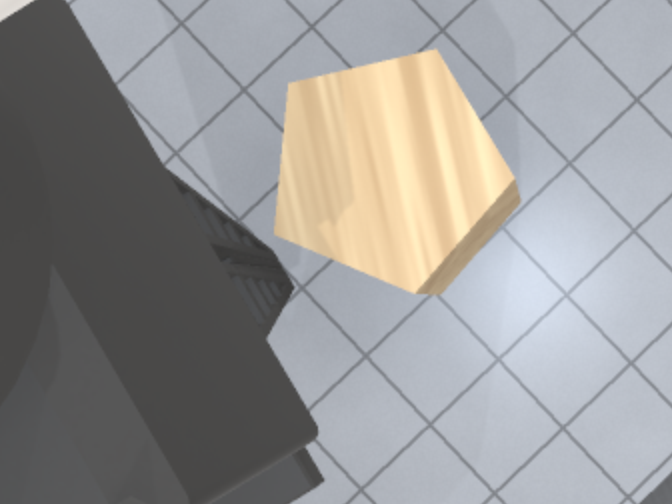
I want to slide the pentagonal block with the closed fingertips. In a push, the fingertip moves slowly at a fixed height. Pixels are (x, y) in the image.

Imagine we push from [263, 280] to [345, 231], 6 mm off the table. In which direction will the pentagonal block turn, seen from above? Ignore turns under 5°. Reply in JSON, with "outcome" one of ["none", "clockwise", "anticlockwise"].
{"outcome": "none"}
